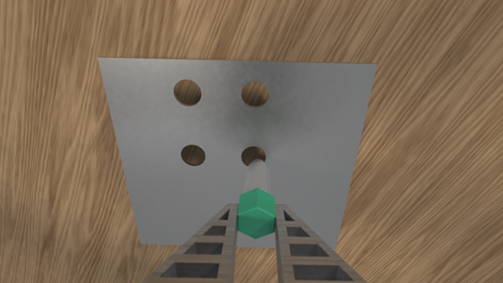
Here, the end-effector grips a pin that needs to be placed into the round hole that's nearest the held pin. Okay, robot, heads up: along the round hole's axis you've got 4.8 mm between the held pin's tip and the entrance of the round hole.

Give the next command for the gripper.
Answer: Move the pin 2.3 mm left and 1.9 mm to the near side. Then slide it straight in.
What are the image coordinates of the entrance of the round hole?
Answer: (253,157)
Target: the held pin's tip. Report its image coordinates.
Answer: (257,165)
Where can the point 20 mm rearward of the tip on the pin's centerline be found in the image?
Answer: (257,188)
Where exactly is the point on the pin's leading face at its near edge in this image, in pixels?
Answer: (257,158)
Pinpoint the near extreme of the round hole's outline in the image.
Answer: (253,146)
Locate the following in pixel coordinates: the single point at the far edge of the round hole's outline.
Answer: (253,167)
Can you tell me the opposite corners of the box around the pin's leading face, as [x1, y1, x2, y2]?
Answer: [250, 158, 265, 171]
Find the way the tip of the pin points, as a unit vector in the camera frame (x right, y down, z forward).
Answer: [0.03, -0.46, 0.89]
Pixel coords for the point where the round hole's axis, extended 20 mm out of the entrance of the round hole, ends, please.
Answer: (252,178)
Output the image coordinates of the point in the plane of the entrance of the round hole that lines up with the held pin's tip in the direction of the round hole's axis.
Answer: (257,160)
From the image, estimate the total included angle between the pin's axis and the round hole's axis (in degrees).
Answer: 1
